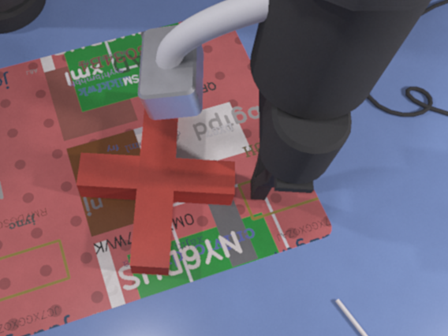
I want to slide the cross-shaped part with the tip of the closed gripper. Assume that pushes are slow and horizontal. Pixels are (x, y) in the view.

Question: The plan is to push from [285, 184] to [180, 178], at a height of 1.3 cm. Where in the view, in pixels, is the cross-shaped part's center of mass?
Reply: [156, 179]

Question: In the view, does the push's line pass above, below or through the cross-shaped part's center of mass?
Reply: Through it

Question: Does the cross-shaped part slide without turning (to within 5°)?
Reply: Yes
